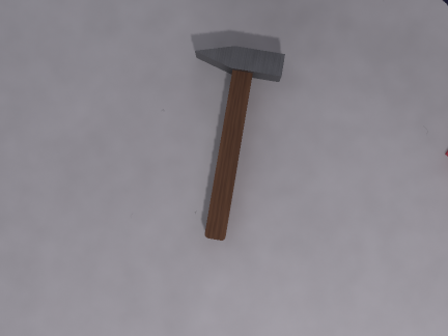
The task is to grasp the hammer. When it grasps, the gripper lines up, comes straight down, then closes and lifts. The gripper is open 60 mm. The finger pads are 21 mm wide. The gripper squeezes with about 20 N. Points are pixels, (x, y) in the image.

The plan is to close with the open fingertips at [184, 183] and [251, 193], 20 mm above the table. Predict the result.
The fingers miss it, and close on air.
